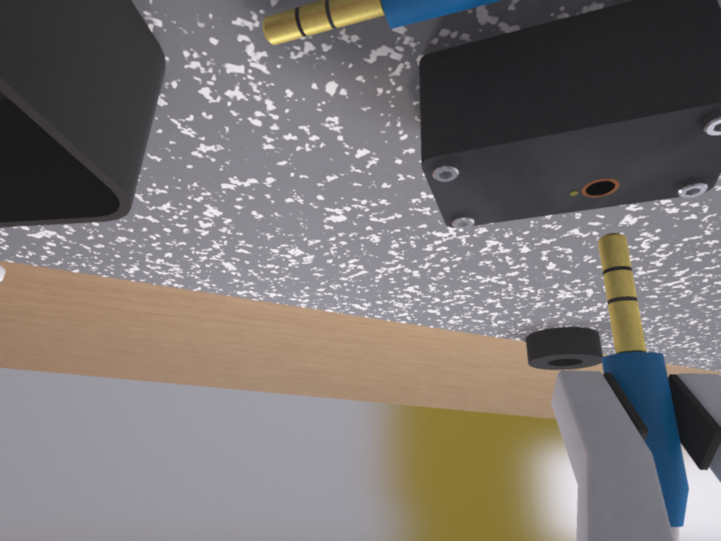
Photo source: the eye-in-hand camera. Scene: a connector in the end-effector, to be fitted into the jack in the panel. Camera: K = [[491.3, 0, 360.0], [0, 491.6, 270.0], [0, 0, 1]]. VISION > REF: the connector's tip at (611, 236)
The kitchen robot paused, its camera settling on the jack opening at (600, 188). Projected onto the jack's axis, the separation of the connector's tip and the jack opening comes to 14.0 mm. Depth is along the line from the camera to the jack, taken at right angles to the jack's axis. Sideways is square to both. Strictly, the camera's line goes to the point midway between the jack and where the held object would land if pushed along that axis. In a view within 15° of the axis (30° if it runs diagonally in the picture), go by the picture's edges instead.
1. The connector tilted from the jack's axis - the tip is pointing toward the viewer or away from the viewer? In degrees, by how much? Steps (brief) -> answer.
If it were straight, the connector would be seen about 65° from end-on
It's seen about 68° from end-on
Its tail end leans 68 - 65 = 3° away from the viewer, so its tip points toward the viewer
=> toward, 3°
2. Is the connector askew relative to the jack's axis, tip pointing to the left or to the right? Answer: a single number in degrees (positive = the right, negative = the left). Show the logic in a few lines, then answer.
Tip at (611, 236)
30 mm back along its center line: (631, 356)
If it were straight, that would be at (634, 355)
The difference has a component of 3.0 px to the left
At about 4.99 px/mm, that's 3.0 / 4.99 = 0.6 mm
Its tail end leans asin(0.6 / 30) = 1° that way, so its tip points to the right
=> 1
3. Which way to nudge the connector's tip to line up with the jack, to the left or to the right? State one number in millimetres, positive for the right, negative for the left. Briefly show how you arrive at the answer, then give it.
Tip at (611, 236), jack at (600, 188)
Gap along the axis ≈ 14.0 mm
Pushed straight in, it lands at (601, 188)
Its miss has a component of 1.6 px to the right
Scale that way ≈ 4.32 px/mm
Offset = 1.6 / 4.32 = 0.4 mm
=> -0.4
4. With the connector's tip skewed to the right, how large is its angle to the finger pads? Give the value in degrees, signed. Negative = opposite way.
-1
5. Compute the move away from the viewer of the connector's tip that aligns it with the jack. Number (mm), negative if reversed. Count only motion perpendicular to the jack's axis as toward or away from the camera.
-0.4
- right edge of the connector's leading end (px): (621, 234)
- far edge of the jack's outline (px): (601, 194)
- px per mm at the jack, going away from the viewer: 1.9
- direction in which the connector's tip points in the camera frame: [0.02, -0.94, 0.34]
